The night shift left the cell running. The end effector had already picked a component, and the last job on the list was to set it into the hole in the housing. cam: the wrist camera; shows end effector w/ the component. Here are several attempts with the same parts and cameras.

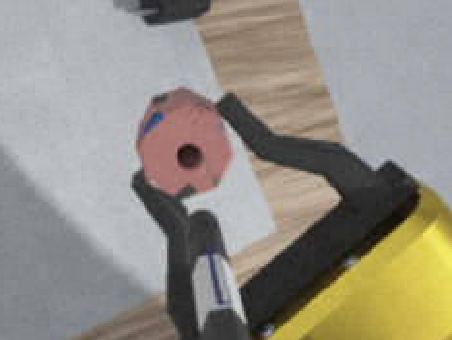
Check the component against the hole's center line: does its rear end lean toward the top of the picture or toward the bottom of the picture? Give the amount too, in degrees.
0.0°

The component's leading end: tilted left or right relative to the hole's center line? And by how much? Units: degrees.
0.0°

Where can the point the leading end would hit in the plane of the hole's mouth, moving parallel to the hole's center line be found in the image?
(188, 156)

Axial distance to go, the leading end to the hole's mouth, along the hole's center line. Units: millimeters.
Hard to tell from nearly end-on: about 59 to 84 mm. A side view would settle it.

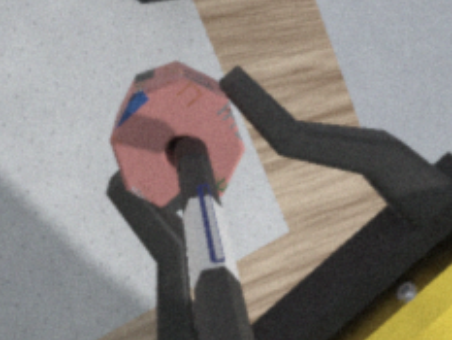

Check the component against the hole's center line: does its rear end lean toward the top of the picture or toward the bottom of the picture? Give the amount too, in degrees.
Down, 10.9°

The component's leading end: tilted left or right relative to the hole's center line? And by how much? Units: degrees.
Left, 1.7°

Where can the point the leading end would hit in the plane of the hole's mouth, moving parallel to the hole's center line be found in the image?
(190, 146)

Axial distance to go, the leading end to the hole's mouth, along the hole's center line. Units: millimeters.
Hard to tell from nearly end-on: about 0 to 18 mm. A side view would settle it.

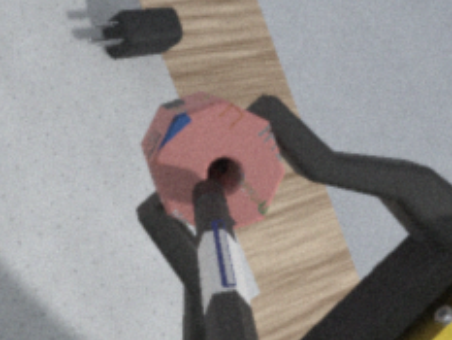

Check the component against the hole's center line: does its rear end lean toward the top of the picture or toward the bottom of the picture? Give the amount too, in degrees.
Down, 9.8°

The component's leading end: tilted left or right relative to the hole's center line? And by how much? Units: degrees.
Right, 5.7°

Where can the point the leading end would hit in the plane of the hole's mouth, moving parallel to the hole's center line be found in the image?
(207, 192)

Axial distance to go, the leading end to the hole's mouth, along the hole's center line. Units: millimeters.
Hard to tell from nearly end-on: about 0 to 16 mm. A side view would settle it.
